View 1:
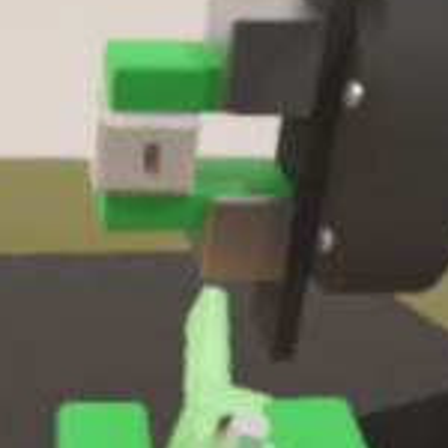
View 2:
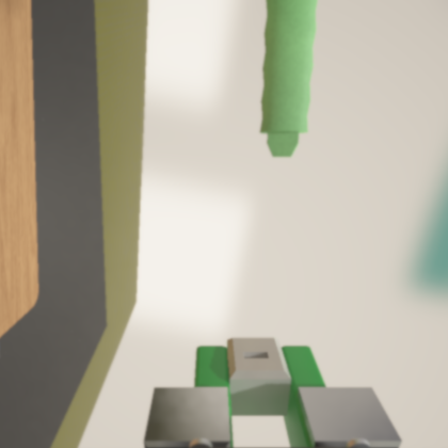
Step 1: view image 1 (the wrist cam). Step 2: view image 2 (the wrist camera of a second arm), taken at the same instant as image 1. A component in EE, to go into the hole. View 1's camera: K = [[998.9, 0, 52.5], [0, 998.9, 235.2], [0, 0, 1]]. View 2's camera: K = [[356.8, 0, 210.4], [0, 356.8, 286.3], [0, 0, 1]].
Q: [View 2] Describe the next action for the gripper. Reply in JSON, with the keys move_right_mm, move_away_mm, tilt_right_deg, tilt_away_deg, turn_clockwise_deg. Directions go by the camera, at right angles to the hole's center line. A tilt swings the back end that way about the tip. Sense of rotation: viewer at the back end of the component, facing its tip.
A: {"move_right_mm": -3.4, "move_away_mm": 2.7, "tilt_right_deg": 1, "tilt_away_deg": -8, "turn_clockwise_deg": -13}
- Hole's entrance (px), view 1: (152, 160)
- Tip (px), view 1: (206, 299)
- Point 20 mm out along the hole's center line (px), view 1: (161, 202)
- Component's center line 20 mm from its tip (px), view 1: (207, 372)
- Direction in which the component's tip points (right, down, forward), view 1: [0.13, -0.47, 0.87]
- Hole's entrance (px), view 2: (255, 355)
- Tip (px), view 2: (281, 156)
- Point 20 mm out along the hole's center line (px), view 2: (259, 299)
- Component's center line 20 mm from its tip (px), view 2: (287, 64)
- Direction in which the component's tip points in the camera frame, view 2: [-0.01, 0.96, 0.28]
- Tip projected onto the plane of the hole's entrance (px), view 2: (266, 360)
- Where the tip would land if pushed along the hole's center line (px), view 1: (168, 147)
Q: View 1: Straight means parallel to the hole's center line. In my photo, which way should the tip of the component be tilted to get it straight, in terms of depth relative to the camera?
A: Toward the camera
